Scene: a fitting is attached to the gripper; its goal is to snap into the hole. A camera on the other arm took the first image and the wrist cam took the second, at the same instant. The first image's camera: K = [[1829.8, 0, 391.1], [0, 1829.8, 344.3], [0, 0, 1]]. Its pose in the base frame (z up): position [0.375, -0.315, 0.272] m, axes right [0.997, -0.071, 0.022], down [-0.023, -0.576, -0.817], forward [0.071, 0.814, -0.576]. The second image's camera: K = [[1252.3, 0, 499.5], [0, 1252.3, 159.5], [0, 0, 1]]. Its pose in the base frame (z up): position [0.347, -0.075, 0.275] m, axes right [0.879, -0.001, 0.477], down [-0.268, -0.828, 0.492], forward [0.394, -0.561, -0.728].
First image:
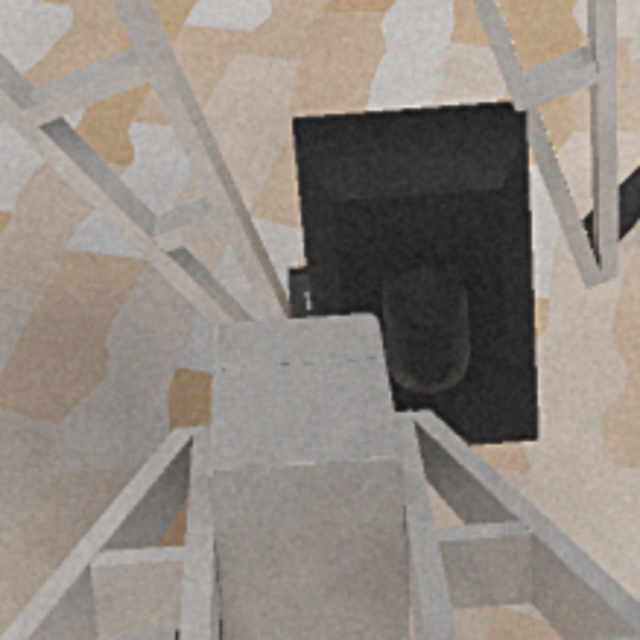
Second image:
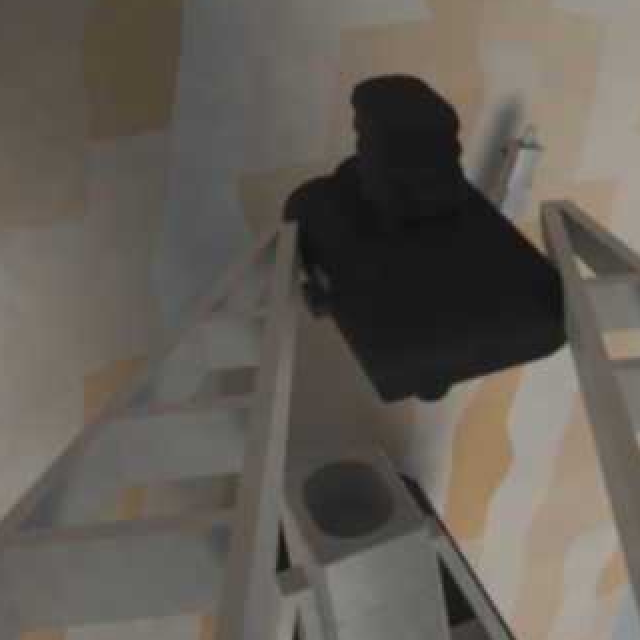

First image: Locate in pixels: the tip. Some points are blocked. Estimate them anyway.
(429, 354)
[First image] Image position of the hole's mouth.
(302, 417)
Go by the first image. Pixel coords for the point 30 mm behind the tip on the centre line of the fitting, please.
(414, 231)
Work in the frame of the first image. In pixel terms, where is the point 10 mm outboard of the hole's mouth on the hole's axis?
(299, 368)
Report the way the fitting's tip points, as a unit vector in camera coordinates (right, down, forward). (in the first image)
[0.04, 0.43, -0.90]
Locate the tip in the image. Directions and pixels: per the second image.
(428, 387)
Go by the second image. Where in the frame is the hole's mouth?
(347, 497)
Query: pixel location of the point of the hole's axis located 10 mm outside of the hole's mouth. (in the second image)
(335, 429)
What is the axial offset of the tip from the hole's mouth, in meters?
0.011 m
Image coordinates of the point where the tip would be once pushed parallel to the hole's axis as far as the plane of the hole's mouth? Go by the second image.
(438, 463)
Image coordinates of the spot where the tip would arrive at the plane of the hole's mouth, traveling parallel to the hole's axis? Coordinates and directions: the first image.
(441, 408)
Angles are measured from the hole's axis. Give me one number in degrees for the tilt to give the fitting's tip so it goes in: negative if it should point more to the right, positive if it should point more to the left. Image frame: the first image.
-2.3°
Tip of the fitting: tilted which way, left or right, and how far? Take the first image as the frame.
2.3° to the left
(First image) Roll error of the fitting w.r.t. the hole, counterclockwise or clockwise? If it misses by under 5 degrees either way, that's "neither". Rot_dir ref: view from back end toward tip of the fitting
neither
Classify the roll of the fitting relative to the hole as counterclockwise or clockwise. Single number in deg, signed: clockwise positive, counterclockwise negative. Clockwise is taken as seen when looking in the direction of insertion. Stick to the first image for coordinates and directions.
+1.6
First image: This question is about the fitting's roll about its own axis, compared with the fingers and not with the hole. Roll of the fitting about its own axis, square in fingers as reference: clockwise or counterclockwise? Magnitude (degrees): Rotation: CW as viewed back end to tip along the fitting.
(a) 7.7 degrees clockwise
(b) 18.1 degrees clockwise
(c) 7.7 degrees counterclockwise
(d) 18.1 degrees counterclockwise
d
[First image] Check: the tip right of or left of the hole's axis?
Right
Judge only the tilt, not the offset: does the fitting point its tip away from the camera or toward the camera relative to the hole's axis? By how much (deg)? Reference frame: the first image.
Away, 0.9 degrees
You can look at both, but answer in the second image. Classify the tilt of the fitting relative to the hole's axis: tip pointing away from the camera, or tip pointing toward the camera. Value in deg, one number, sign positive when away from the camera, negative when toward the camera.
+0.5
